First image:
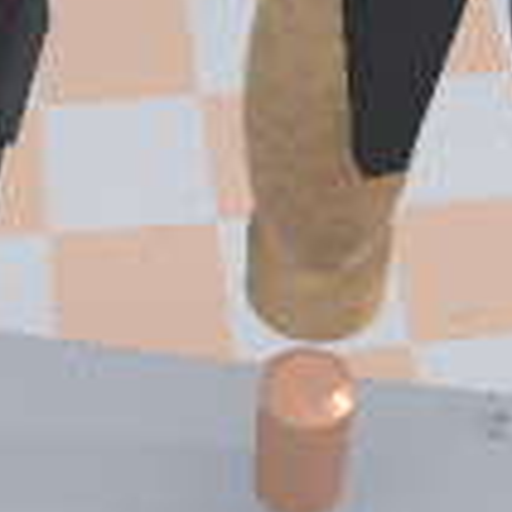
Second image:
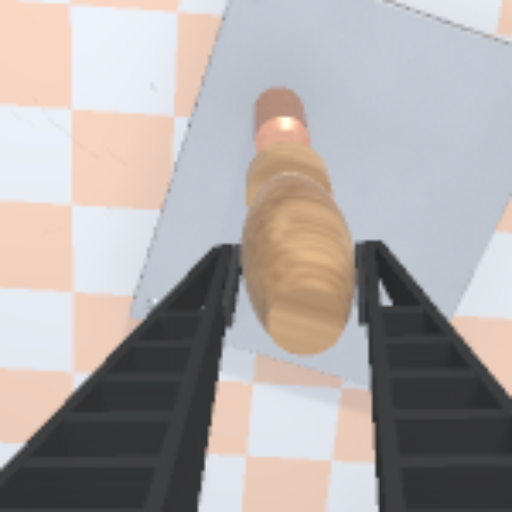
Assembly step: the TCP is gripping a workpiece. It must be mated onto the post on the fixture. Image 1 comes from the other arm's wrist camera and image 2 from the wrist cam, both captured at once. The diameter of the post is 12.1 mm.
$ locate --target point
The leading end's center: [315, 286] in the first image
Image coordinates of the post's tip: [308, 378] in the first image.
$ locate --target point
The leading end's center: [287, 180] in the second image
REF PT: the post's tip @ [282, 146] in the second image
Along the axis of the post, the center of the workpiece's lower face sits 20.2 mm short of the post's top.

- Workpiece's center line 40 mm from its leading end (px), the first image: [337, 57]
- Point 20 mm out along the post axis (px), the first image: [316, 286]
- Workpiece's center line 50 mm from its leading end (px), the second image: [303, 299]
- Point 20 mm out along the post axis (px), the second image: [287, 179]
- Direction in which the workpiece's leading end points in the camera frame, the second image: [-0.01, -0.43, 0.90]
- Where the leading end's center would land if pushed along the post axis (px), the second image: [282, 147]
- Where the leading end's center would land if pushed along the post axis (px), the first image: [307, 378]
